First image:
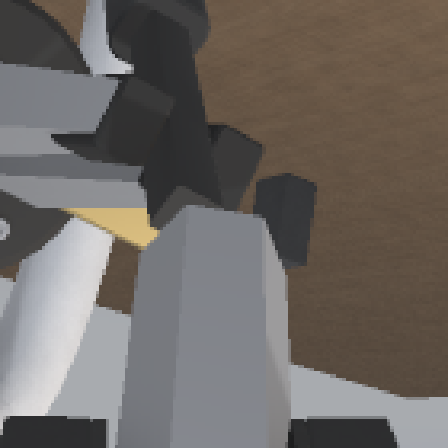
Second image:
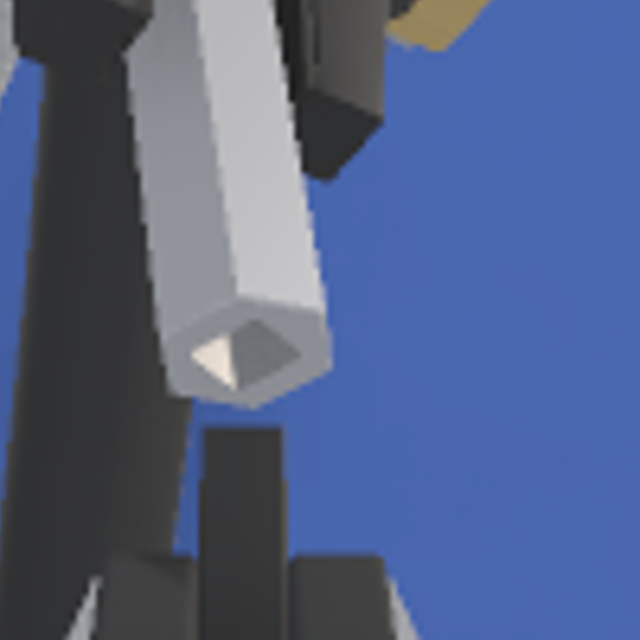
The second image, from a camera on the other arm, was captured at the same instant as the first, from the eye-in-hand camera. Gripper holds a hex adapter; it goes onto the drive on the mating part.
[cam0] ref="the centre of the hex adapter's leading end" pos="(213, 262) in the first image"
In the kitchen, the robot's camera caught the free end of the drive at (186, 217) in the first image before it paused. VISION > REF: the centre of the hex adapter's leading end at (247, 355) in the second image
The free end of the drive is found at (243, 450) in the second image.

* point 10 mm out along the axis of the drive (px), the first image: (194, 269)
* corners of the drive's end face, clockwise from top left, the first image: (179, 183), (226, 209), (194, 249), (147, 225)
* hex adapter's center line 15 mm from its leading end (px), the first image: (209, 353)
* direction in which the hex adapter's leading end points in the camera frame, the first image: [0.08, -0.62, 0.78]
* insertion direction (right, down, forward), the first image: [-0.04, -0.64, 0.77]
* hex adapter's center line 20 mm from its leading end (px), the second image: (220, 170)
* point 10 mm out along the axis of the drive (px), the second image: (243, 349)
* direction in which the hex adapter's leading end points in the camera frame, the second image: [0.11, 0.80, -0.59]
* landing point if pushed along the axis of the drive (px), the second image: (247, 471)
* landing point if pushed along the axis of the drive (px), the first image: (202, 201)

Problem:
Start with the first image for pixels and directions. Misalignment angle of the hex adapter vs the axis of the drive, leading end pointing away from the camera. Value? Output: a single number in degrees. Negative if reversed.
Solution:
2

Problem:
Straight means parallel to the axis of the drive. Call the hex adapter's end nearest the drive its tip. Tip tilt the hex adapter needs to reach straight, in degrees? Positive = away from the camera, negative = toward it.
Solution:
-2°

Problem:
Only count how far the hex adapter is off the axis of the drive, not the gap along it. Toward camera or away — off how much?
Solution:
1.8 mm toward the camera.

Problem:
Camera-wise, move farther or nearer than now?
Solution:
Farther

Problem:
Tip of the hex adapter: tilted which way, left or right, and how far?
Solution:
7° to the right

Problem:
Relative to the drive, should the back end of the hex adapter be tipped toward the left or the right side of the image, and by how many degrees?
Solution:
Toward the right side, 7 degrees

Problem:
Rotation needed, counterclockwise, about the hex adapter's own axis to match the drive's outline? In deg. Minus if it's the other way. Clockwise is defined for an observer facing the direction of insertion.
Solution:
36

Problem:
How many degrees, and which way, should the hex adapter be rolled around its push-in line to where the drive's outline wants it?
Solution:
36° counterclockwise.
